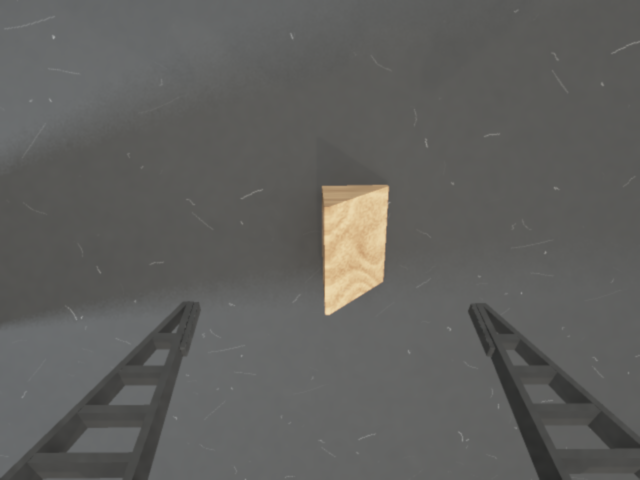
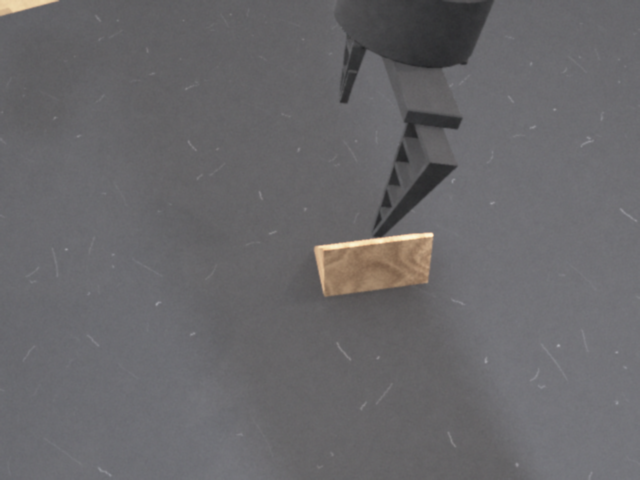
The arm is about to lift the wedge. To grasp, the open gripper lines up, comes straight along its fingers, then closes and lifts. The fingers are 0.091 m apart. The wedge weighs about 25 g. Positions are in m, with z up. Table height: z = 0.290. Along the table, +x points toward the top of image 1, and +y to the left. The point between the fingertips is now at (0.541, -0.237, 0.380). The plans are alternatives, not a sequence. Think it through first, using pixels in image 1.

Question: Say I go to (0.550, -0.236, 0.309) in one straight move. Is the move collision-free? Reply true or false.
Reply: Path of the gripper's tip: (336, 306) to (324, 212)
Height above the table: 0.090 m to 0.019 m
Nothing is in the way.
Answer: true

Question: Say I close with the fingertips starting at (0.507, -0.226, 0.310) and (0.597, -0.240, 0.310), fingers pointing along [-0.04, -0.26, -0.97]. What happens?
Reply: Open fingertips: (305, 288) and (334, 114)
Their height above the table: 0.020 m
Way in: clear.
The fingers overlap it by 0.003 m from their tips.
They meet a corner or a slope.
That's too steep for friction to hold.
Answer: It slips out as the fingers close.

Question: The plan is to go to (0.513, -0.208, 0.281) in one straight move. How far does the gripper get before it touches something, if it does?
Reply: Path of the gripper's tip: (336, 306) to (275, 257)
Height above the table: 0.090 m to -0.009 m
After 0.083 m, a finger hits the wedge at (368, 267).
Answer: About 0.083 m

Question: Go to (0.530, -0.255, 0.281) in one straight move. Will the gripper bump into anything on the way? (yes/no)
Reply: Path of the gripper's tip: (336, 306) to (354, 228)
Height above the table: 0.090 m to -0.009 m
After 0.093 m, a finger hits the table at (435, 236).
Answer: yes
